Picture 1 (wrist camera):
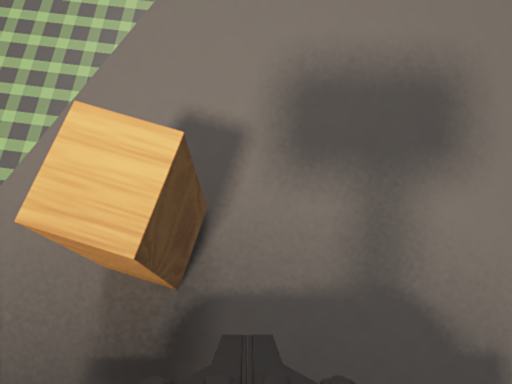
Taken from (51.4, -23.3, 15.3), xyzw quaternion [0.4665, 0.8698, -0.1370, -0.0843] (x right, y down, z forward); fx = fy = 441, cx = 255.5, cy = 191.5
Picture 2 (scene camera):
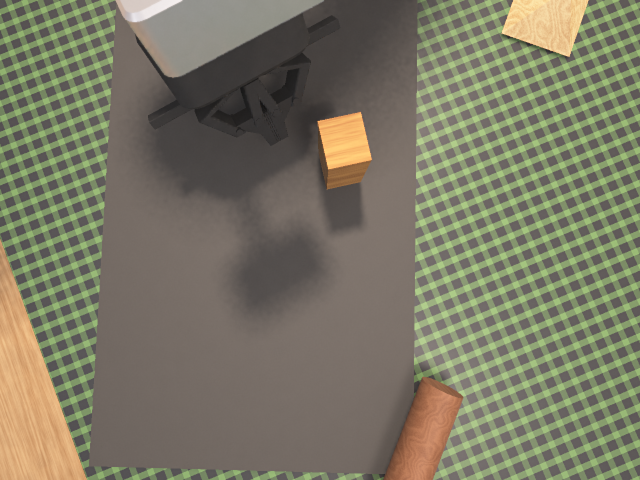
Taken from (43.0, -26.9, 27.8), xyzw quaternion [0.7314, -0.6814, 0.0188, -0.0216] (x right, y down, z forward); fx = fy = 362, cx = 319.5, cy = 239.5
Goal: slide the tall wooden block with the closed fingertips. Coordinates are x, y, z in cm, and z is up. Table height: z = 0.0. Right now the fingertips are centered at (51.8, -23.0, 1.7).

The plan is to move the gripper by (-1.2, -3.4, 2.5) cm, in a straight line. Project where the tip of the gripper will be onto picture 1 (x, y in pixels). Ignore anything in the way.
(160, 241)

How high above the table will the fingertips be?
4.2 cm

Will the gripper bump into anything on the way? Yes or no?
Yes

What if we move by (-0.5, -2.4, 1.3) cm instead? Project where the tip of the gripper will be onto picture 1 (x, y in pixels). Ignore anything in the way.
(183, 292)

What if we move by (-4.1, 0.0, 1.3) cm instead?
(326, 232)

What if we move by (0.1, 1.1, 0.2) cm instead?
(276, 383)

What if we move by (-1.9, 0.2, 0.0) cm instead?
(287, 303)
